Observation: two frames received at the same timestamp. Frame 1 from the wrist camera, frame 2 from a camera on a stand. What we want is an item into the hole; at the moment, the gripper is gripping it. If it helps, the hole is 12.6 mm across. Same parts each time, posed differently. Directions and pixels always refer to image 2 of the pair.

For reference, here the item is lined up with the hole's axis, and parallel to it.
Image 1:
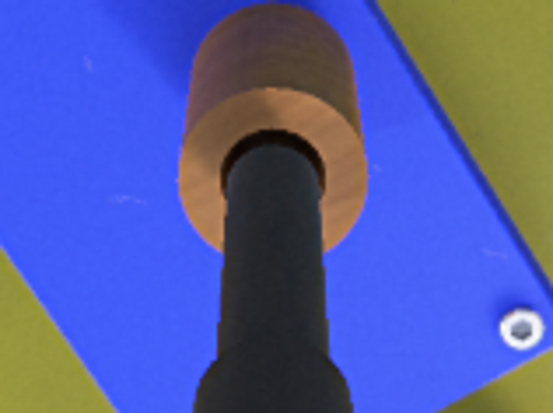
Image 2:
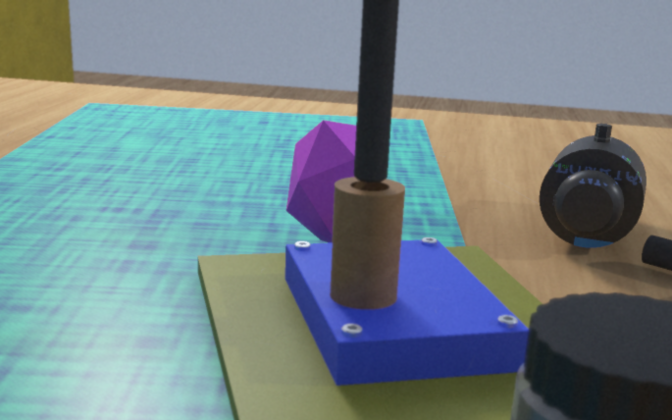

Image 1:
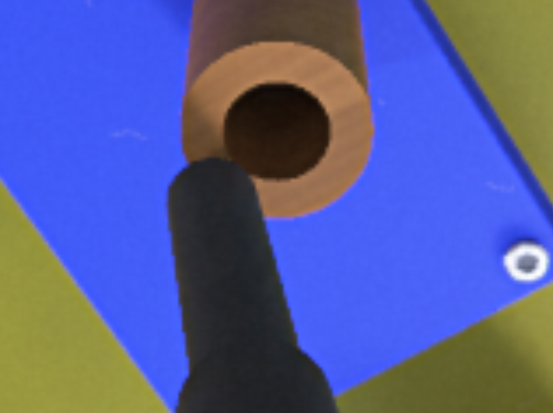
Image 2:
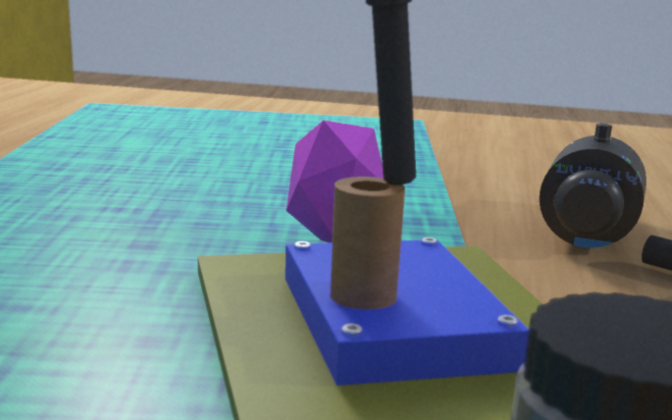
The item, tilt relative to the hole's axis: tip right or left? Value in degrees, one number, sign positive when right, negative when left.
7
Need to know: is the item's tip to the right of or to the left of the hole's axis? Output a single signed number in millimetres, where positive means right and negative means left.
9.5
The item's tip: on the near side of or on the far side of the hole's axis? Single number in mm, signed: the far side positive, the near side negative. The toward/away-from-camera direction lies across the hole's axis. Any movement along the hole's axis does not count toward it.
6.0
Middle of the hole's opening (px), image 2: (370, 185)
